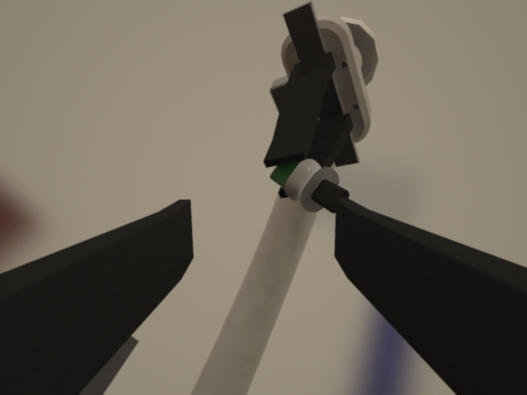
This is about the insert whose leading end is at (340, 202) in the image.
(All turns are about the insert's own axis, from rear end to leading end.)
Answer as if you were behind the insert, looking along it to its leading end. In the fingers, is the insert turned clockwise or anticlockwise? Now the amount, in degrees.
clockwise, 24 degrees
